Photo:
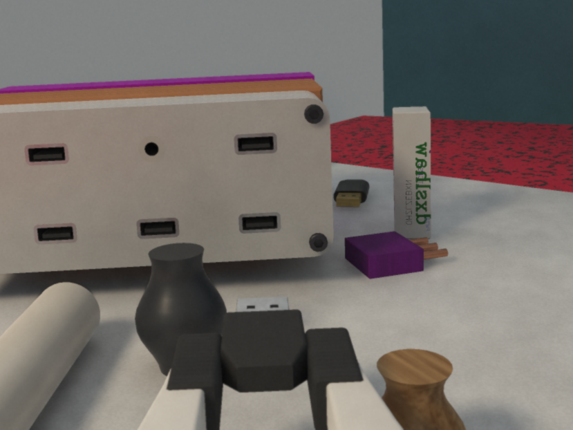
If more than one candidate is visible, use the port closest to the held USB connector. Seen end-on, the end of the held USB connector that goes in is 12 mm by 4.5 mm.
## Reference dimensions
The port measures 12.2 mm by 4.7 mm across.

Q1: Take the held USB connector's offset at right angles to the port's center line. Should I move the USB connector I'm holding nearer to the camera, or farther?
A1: I should move it farther.
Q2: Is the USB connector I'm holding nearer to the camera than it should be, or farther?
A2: It's nearer than it should be.
